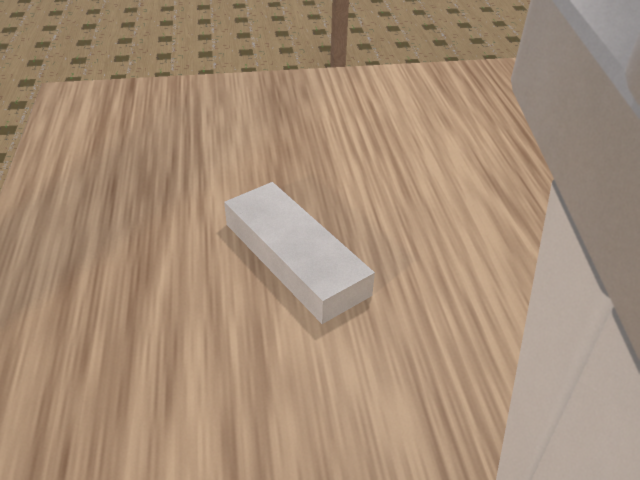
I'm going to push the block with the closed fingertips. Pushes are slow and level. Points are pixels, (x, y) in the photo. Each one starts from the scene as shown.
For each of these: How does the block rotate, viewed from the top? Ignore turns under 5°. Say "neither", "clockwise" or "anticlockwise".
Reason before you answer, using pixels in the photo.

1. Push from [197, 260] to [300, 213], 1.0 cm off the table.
Center of mass: [295, 246]
Looking along the push, its line passes 2.5 cm left of the center of mass.
Pushing on the left turns it clockwise.
Answer: clockwise

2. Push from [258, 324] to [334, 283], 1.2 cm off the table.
Center of mass: [295, 246]
Looking along the push, its line passes 4.2 cm right of the center of mass.
Pushing on the right turns it counterclockwise.
Answer: anticlockwise
